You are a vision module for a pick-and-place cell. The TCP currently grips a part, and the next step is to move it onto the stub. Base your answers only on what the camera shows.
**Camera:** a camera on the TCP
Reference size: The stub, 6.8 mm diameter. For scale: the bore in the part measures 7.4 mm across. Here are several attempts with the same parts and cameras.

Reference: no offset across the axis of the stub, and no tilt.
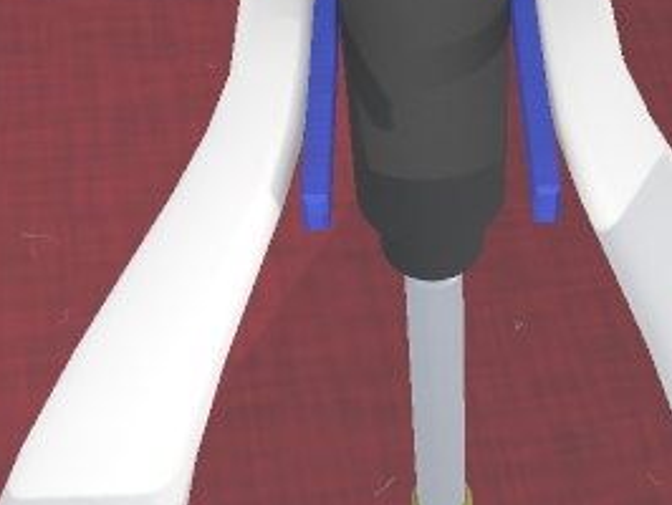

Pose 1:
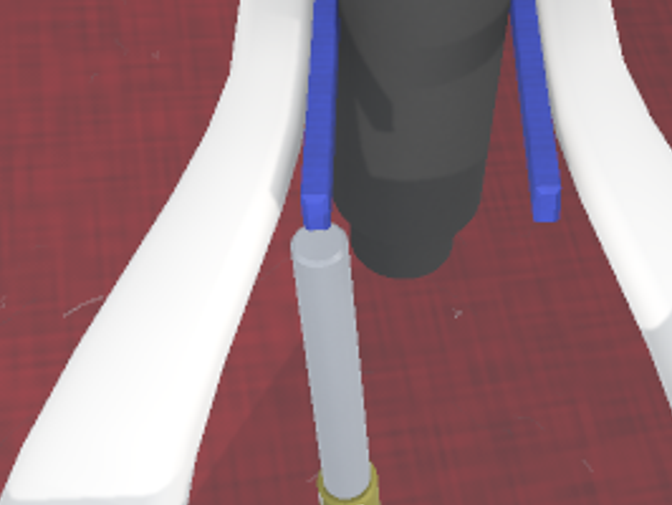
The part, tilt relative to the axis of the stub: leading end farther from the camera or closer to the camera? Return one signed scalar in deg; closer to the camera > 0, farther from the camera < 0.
-1
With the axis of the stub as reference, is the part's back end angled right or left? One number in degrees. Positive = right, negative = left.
6
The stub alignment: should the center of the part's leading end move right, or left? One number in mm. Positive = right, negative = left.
-9.7
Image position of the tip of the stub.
(319, 241)
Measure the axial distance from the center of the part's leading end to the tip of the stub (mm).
3.5
